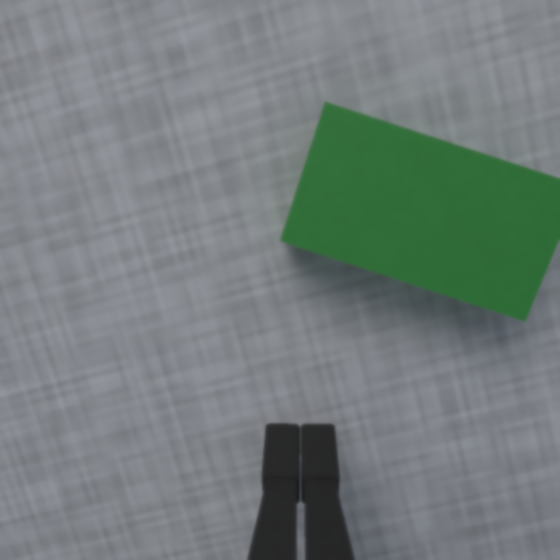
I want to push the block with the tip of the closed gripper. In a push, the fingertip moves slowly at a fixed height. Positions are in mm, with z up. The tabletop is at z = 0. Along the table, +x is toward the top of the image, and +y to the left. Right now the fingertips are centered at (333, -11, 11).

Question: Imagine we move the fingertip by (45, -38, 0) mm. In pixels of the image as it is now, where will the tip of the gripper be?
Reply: (461, 260)

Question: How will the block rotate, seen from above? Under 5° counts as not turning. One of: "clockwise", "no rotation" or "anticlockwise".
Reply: anticlockwise

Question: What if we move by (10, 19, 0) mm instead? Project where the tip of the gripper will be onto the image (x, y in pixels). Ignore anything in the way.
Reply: (226, 399)

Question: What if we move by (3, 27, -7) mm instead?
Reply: (201, 412)
